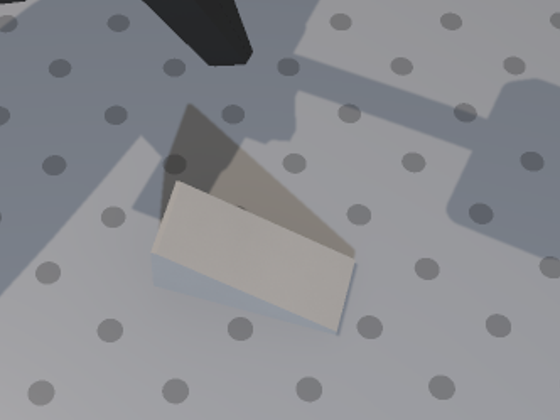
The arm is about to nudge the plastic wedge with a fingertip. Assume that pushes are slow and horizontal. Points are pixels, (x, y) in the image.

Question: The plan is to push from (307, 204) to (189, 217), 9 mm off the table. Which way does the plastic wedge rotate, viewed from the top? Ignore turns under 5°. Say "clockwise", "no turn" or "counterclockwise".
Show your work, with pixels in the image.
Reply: In the image, it goes mostly left.
The center of mass is at (231, 256).
The push's line passes above the center of mass.
Pushing left, above the center of mass, turns it counterclockwise.
Answer: counterclockwise
